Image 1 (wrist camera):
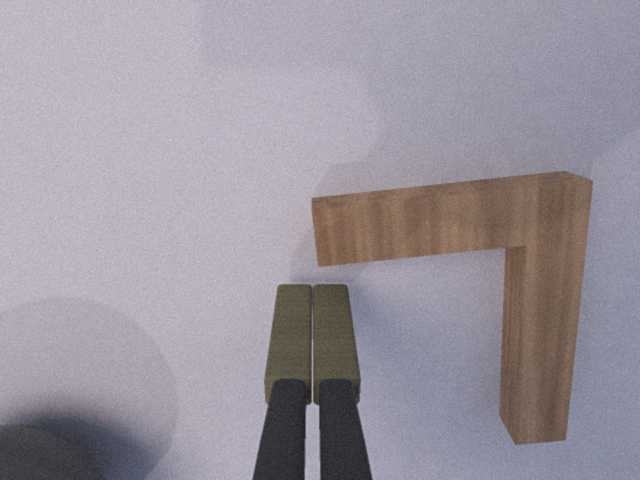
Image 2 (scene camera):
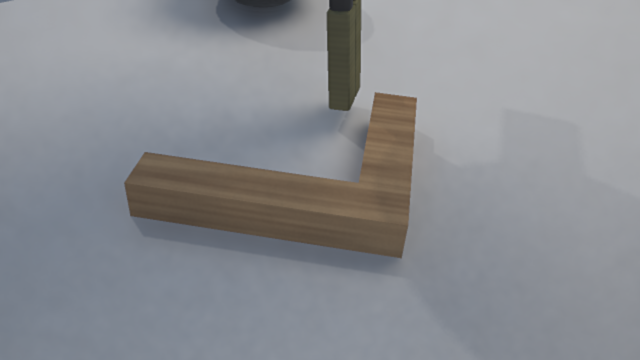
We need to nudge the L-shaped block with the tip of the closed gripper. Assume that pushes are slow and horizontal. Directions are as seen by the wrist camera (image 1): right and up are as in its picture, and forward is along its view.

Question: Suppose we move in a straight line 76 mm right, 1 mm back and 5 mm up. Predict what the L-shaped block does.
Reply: It slides along with almost no turn.

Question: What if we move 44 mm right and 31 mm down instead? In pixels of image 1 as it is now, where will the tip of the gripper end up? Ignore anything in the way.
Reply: (465, 404)
